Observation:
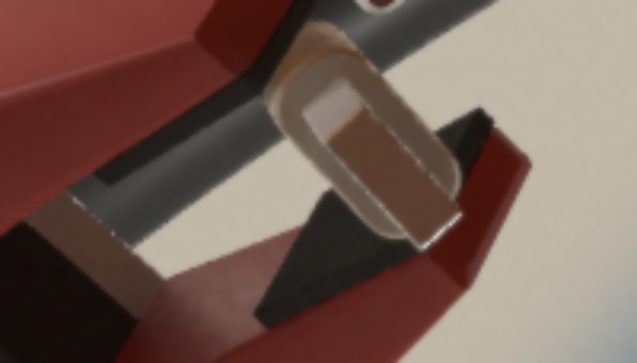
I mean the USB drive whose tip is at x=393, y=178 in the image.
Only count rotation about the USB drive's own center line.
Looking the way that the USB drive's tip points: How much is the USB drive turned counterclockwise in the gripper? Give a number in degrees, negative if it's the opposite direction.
+4

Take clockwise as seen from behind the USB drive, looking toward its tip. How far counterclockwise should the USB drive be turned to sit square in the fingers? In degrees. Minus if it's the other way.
-4
